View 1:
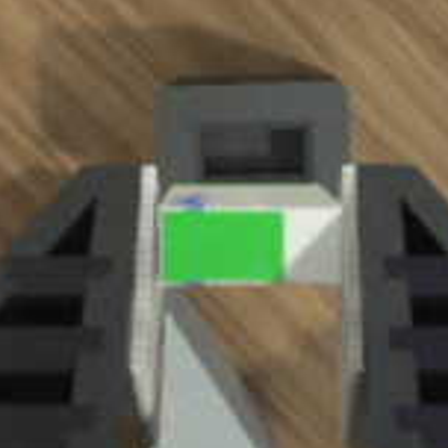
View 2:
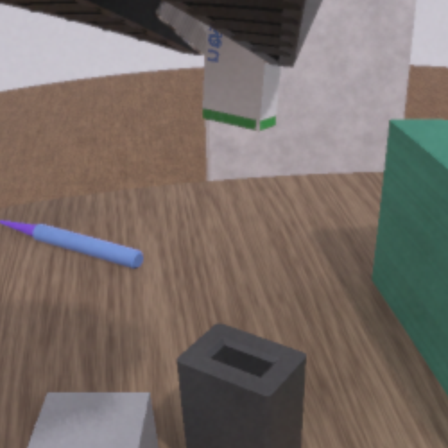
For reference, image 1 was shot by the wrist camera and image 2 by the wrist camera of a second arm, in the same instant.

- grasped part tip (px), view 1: (245, 214)
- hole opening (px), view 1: (253, 152)
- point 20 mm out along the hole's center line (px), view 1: (251, 166)
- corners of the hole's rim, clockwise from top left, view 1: (200, 131), (304, 128), (305, 174), (202, 177)
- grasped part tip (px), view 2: (238, 122)
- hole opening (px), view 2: (241, 357)
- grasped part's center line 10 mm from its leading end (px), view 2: (241, 79)
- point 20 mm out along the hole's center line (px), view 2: (240, 295)
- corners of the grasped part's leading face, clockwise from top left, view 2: (202, 119), (219, 113), (275, 126), (259, 132)
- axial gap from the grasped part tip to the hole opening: 66 mm
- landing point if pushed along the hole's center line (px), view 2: (241, 357)
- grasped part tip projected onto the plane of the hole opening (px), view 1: (253, 152)

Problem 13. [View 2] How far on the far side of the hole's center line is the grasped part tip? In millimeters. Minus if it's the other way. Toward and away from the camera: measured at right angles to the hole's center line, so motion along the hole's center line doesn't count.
0

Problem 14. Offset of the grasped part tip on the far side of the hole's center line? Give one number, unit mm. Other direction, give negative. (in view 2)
0

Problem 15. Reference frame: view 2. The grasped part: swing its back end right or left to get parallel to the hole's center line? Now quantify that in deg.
4 degrees left

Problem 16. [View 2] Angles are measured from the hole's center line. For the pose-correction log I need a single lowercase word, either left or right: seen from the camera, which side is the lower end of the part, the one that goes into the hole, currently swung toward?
left

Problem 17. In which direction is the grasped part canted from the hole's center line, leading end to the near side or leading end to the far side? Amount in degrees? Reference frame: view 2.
2 degrees to the near side
